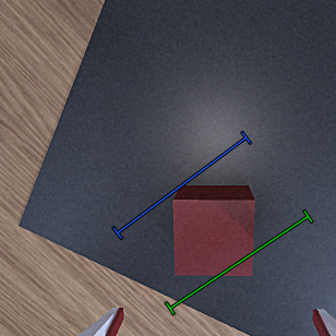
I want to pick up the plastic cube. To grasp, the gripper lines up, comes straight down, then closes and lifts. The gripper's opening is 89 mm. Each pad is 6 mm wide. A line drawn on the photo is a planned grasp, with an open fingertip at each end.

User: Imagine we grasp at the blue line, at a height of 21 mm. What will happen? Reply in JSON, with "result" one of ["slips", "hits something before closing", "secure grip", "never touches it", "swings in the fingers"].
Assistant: {"result": "slips"}
